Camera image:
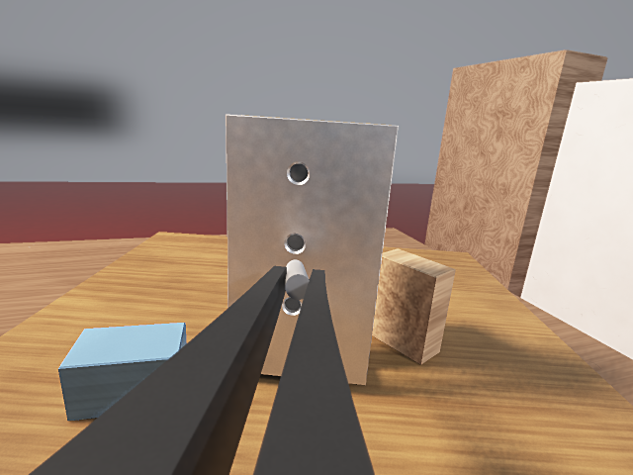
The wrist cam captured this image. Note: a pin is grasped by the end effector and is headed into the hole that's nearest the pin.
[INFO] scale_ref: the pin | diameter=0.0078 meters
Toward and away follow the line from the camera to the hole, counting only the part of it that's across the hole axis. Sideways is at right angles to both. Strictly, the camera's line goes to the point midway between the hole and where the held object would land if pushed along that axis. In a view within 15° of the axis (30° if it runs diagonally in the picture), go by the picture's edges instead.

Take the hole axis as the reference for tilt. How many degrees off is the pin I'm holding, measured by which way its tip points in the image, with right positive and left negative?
-3°
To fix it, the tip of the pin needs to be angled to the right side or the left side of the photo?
It needs to be angled to the right side.
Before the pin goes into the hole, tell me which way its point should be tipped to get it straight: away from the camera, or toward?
Toward
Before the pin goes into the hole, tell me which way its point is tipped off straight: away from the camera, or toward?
Away
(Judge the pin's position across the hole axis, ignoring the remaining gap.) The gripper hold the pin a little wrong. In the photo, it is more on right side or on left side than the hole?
Right side
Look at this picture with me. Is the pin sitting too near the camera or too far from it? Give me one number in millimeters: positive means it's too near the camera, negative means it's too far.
-6.5 mm
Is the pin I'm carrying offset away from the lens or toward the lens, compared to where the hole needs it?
It's offset away from the lens.
